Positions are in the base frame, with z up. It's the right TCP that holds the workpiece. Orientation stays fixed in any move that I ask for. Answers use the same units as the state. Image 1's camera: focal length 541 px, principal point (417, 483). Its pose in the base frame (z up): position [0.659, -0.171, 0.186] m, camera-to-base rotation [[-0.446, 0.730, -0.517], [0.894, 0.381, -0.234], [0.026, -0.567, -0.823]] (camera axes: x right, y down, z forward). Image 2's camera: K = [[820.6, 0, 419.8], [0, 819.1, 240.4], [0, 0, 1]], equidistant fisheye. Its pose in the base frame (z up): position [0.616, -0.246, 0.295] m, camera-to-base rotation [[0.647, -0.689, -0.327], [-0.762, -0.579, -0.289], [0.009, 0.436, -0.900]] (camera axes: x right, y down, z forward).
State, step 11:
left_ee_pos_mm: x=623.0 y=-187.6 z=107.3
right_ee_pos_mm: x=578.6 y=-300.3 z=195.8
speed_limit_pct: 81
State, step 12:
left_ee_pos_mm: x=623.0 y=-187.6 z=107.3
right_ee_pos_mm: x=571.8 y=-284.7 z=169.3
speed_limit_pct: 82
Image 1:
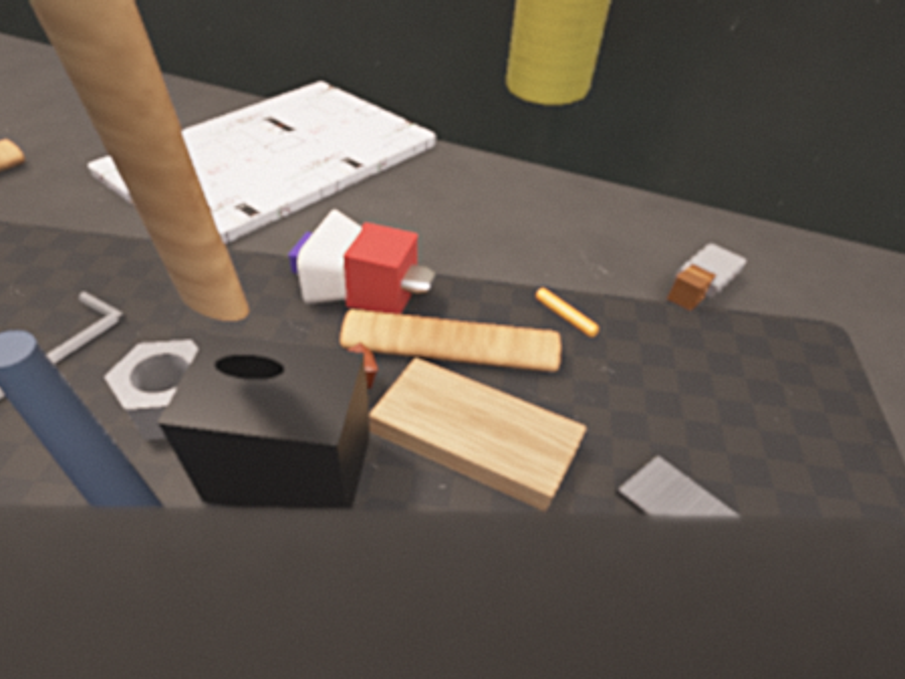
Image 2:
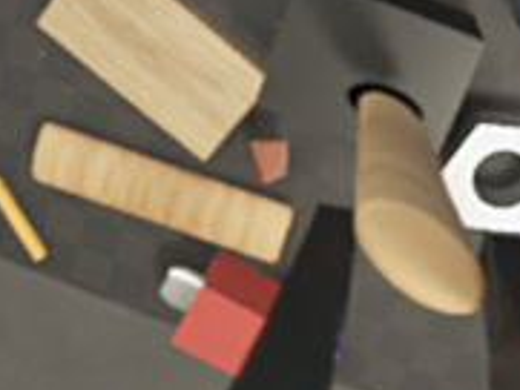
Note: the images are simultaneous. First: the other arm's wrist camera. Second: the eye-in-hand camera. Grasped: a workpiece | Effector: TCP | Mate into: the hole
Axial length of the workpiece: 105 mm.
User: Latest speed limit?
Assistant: 82%
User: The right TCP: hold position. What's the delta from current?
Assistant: x=0.0 y=0.0 z=0.0
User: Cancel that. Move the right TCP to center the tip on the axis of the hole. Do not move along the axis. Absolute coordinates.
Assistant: x=567.3 y=-283.3 z=169.3
